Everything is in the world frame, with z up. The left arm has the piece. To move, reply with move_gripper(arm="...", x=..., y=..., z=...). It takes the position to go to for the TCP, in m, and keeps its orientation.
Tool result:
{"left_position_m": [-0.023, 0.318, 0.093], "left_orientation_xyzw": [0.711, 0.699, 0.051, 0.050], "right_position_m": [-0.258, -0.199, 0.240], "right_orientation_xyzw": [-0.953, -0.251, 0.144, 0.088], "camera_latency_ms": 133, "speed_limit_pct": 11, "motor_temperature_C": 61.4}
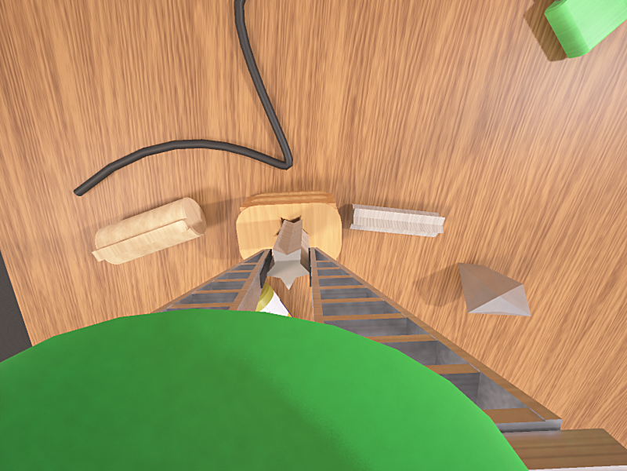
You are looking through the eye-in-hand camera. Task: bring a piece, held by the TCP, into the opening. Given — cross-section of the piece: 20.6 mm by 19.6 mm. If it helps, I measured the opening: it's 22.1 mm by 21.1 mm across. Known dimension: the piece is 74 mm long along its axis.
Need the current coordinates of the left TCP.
[-0.023, 0.318, 0.093]
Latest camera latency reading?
133 ms
